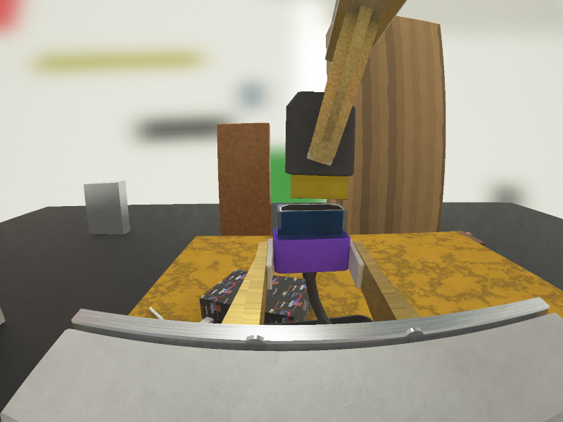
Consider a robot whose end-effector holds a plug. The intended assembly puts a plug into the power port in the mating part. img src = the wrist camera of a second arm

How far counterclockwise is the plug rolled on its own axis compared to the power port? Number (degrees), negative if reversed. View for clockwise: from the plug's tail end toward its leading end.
-7
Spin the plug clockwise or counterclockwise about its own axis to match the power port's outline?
counterclockwise
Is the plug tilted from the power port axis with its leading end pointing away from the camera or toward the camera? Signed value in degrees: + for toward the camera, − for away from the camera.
+1
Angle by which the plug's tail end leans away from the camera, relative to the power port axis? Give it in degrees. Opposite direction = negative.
+1
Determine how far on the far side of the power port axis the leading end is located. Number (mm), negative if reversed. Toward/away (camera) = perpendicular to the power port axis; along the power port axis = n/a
+8.7
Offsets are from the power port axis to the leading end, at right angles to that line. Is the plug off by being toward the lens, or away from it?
Away from the lens, 8.7 mm.
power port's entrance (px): [310, 207]
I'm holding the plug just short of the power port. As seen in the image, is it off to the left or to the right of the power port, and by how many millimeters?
To the right, 3.0 mm
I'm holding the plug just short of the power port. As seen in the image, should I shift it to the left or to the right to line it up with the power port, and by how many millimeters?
To the left, 3.0 mm
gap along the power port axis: 2.7 mm
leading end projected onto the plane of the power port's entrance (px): [318, 203]
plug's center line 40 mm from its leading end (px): [320, 100]
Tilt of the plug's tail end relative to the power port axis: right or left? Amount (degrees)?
right, 1°
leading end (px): [318, 196]
